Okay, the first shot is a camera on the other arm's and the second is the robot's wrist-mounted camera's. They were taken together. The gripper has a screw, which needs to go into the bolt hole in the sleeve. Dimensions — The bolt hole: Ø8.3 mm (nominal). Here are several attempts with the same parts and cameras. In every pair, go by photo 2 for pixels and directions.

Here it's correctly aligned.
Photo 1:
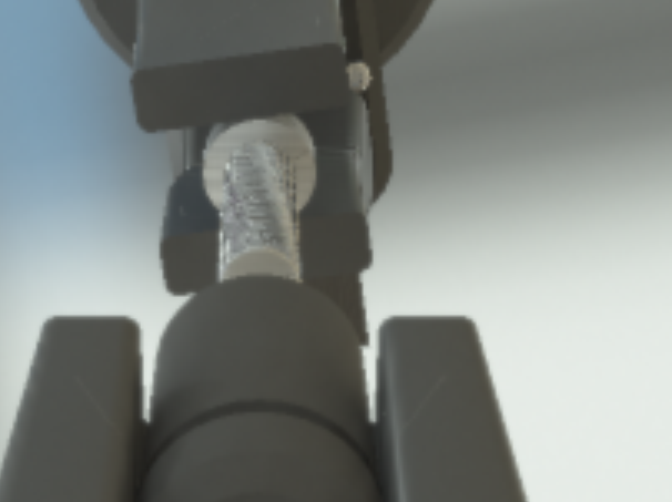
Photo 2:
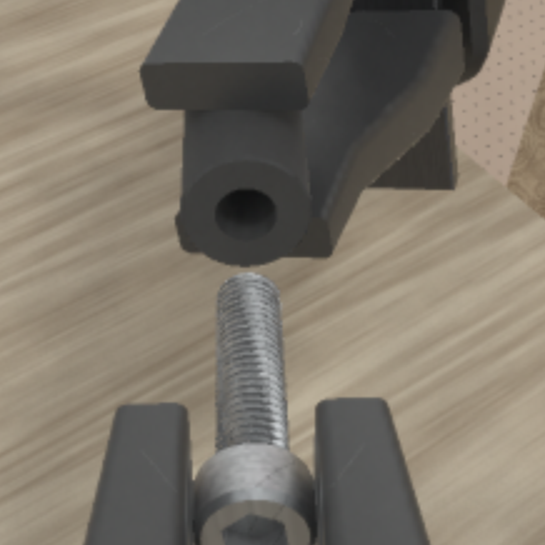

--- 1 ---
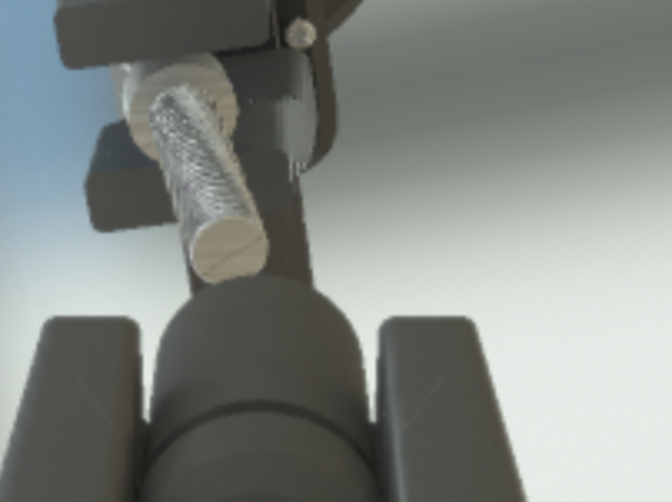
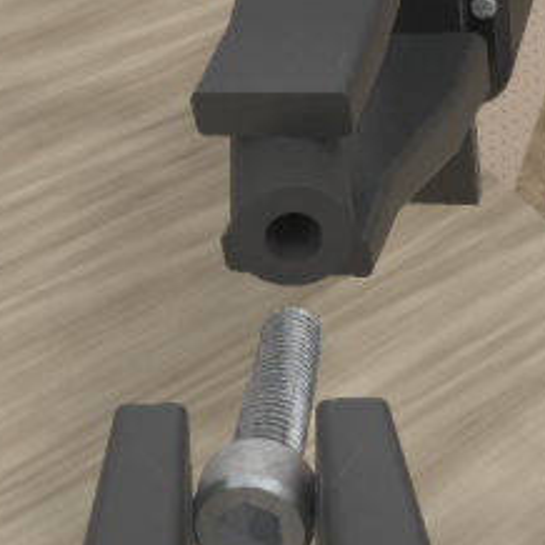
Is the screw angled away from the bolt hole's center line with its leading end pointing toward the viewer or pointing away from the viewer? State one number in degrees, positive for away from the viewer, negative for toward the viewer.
9.4
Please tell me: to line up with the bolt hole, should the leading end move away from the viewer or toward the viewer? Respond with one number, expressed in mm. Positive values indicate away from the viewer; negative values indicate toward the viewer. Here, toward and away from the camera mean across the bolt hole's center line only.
2.8
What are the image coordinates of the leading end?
(292, 334)
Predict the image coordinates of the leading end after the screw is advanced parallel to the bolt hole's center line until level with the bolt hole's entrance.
(285, 221)
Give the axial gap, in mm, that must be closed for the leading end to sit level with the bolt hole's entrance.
25.4 mm

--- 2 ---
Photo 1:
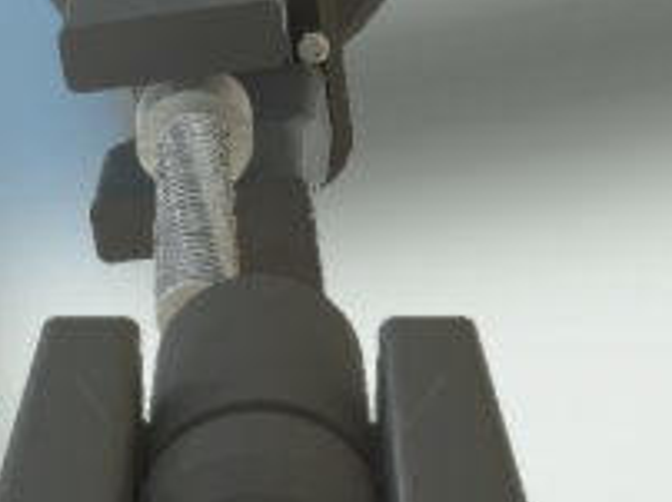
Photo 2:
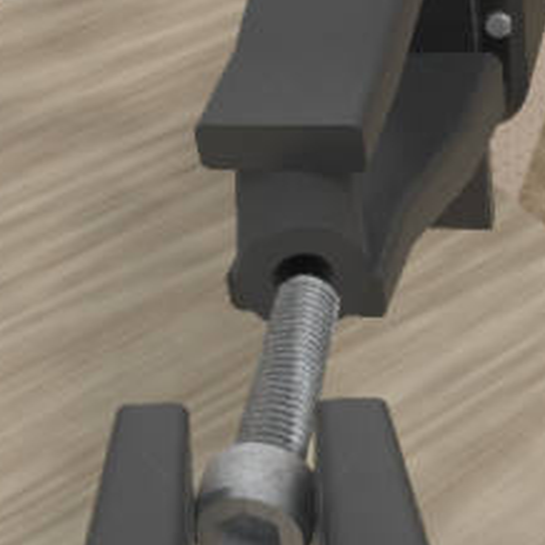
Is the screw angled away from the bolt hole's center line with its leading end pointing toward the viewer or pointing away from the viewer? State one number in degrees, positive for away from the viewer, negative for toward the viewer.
1.3
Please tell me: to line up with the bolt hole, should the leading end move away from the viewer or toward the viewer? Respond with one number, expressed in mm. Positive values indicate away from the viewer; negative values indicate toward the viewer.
5.7
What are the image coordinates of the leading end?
(307, 301)
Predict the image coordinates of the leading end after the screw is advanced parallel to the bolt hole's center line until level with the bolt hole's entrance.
(302, 243)
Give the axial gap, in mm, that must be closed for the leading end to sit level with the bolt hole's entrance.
12.5 mm

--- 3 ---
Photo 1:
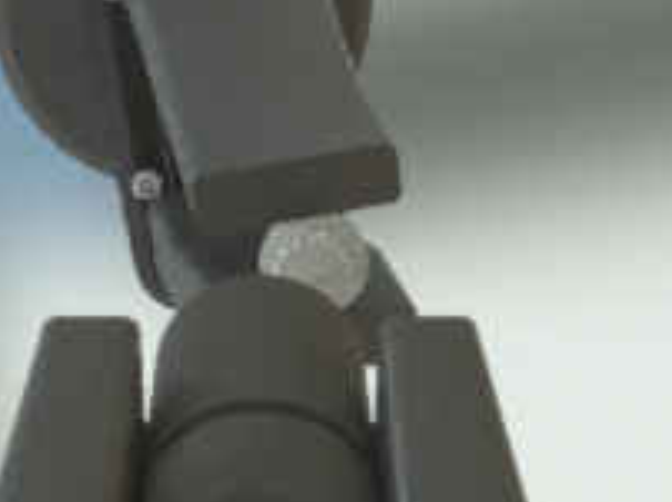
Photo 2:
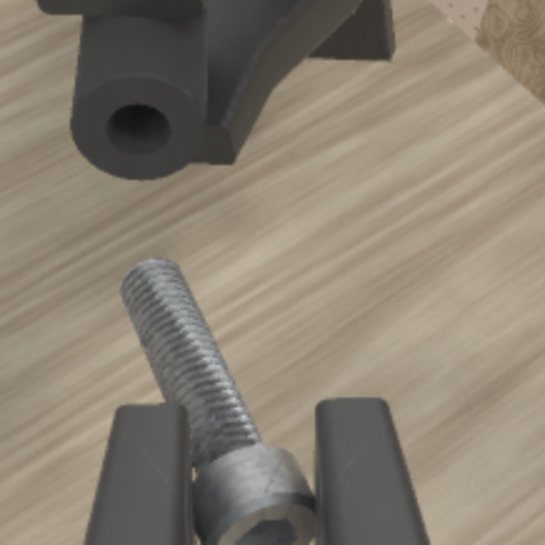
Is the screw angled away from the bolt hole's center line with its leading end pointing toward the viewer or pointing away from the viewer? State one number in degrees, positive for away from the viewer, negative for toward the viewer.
2.9
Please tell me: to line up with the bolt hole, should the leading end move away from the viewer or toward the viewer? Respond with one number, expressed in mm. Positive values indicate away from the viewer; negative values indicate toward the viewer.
-4.6
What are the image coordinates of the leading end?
(150, 282)
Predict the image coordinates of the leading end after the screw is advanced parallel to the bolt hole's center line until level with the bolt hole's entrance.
(156, 159)
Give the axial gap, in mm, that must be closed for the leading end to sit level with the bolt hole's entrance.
23.2 mm

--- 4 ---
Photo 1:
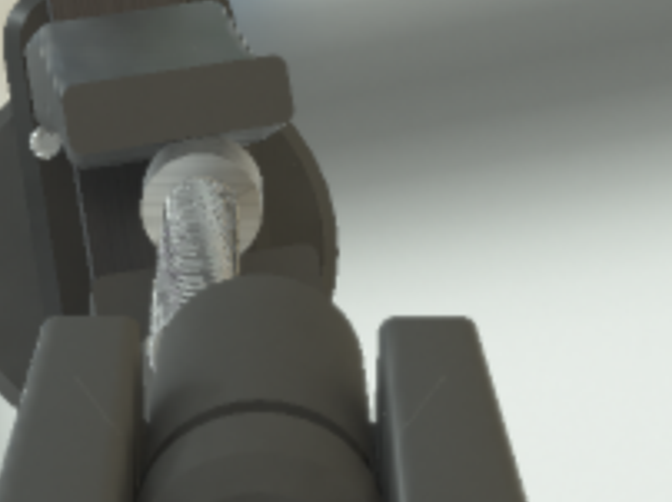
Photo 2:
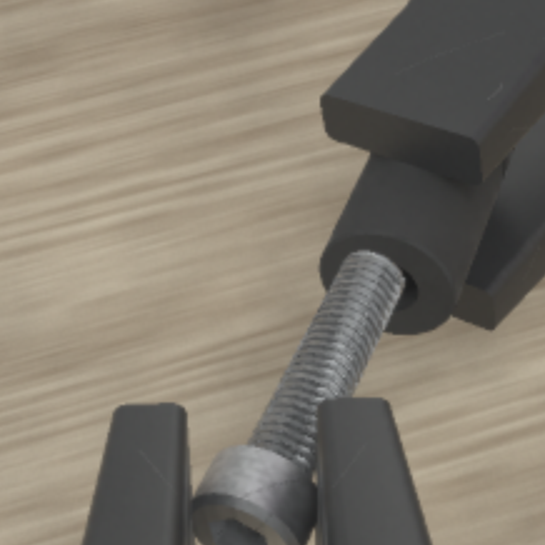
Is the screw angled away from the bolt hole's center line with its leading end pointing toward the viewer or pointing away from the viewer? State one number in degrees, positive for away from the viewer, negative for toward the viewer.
-0.5
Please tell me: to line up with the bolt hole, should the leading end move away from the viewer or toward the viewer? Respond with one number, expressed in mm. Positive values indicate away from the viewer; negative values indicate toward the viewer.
5.4
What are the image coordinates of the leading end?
(373, 274)
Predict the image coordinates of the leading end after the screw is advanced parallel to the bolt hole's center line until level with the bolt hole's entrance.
(383, 251)
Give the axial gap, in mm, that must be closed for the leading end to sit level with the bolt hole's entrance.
4.1 mm
